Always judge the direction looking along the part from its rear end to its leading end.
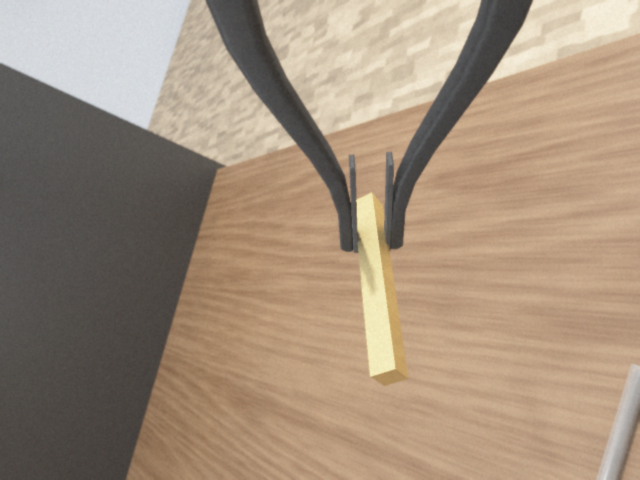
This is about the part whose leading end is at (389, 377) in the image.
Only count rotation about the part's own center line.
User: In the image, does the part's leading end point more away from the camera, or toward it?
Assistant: Toward
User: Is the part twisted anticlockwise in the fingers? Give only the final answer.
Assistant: No
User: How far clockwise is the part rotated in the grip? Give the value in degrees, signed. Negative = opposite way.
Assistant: 30
